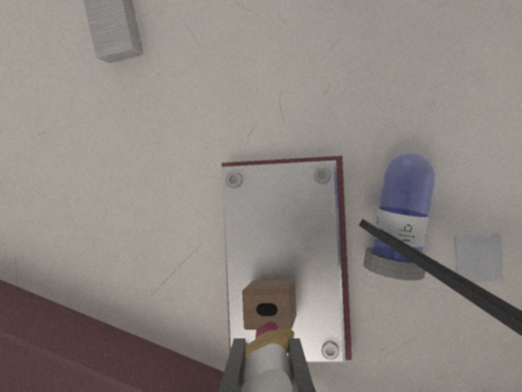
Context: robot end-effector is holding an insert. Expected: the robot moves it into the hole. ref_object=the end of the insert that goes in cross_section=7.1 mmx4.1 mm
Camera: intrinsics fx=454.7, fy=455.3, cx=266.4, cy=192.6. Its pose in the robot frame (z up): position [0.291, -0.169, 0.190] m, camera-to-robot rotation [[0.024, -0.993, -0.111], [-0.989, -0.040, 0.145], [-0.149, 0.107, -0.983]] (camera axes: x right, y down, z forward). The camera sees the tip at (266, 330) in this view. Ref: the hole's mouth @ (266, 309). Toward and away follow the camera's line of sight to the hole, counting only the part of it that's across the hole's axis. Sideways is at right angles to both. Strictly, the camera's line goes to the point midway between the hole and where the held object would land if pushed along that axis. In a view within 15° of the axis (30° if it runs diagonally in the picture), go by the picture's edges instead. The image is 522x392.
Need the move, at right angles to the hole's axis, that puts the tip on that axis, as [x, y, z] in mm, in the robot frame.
[0.5, 3.5, -0.1]
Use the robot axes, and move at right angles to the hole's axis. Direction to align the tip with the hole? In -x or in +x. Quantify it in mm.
0.5 mm +x
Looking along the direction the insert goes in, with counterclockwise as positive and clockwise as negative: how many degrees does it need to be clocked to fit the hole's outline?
-23.3°
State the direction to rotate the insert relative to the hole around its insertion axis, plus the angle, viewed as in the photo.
clockwise, 23.3°
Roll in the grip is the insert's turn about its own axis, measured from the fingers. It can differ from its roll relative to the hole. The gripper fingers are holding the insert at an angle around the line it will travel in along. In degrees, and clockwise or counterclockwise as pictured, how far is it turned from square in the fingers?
25.9 degrees, counterclockwise
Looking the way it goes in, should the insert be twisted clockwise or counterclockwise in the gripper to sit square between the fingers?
It should be twisted clockwise in the gripper.
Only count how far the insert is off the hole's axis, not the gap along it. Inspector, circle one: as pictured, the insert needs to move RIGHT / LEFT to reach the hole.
Left
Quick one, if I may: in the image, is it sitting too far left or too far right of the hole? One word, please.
right
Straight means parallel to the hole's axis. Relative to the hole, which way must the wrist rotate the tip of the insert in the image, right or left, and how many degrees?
Right, 7.9 degrees
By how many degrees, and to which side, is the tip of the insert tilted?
7.9° to the left
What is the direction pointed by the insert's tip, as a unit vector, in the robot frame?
[-0.11, 0.15, -0.98]
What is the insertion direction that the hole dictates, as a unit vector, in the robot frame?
[-0.11, -0.01, -0.99]
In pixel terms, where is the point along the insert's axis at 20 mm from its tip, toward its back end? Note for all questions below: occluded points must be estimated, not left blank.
(266, 352)
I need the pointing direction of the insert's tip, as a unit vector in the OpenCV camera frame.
[0.00, 0.00, 1.00]
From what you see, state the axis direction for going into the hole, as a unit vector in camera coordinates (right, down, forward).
[0.15, 0.01, 0.99]
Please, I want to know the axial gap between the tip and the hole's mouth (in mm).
22.3
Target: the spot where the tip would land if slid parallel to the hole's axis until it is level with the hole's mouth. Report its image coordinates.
(276, 311)
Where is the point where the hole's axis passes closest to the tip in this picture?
(255, 327)
